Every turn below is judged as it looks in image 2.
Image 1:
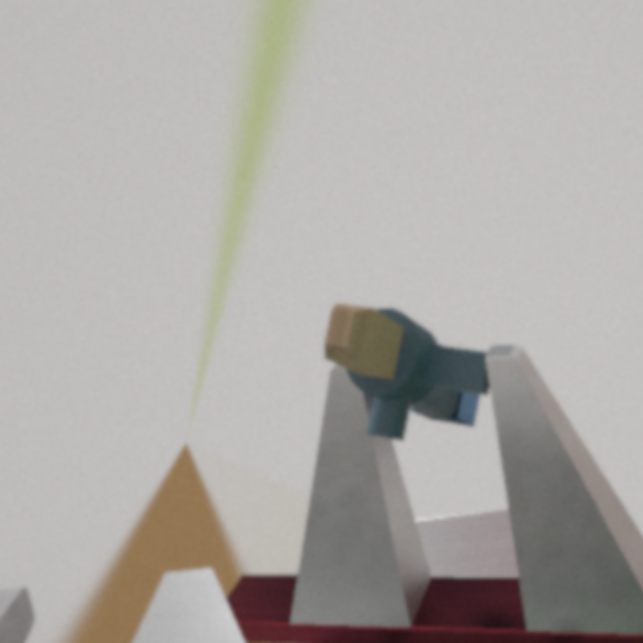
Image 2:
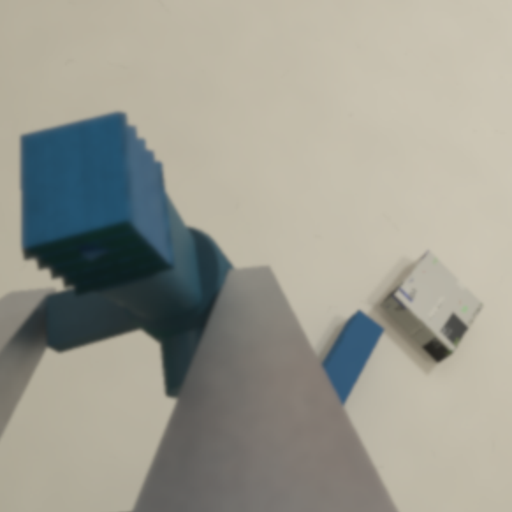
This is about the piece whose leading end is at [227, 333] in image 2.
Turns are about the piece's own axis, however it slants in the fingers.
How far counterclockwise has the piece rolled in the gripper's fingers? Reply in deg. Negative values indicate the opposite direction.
11
